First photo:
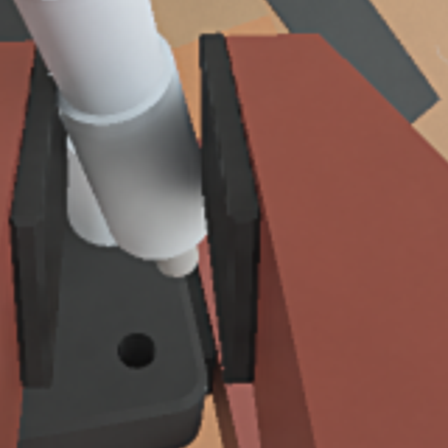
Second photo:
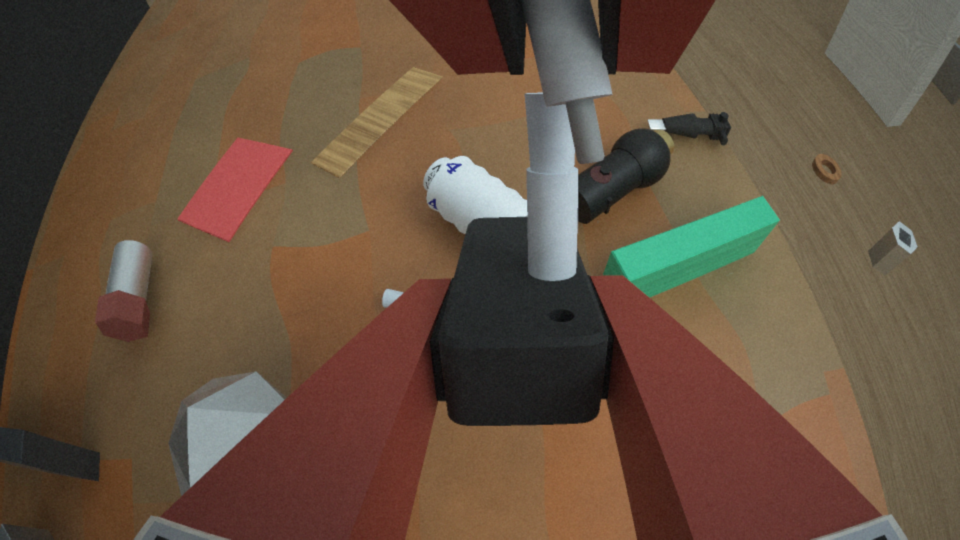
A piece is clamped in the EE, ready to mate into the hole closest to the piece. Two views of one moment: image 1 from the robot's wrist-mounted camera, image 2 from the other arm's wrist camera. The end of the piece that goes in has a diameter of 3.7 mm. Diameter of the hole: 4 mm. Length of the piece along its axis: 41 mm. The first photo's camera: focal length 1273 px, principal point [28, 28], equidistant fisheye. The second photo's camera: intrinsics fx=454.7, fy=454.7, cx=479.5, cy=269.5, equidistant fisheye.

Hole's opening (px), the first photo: [137, 350]
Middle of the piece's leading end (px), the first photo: [178, 260]
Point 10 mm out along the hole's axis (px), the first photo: [136, 315]
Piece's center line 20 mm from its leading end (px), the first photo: [132, 131]
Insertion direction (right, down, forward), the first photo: [0.08, 0.57, 0.82]
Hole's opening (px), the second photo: [561, 315]
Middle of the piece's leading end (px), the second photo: [591, 161]
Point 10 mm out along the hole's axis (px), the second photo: [562, 254]
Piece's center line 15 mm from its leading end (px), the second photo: [568, 51]
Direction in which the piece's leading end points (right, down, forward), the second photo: [0.22, 0.94, 0.27]
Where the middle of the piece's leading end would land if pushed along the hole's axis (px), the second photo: [585, 318]
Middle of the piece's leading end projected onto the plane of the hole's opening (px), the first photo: [173, 353]

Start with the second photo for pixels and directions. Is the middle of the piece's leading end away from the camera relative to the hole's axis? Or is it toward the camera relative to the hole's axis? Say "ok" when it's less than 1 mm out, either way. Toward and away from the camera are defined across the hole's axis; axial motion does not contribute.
ok

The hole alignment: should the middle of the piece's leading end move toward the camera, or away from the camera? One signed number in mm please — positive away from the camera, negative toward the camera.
1

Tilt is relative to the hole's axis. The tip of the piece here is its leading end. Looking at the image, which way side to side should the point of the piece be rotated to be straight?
Left

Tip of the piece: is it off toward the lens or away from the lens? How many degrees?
Toward the lens, 5°

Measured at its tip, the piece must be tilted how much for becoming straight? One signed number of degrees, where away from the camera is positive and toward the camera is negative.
+5°

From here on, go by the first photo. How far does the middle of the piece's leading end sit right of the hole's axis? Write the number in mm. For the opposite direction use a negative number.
4

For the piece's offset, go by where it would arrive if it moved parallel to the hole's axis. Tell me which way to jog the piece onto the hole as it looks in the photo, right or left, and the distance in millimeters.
Left, 4 millimeters
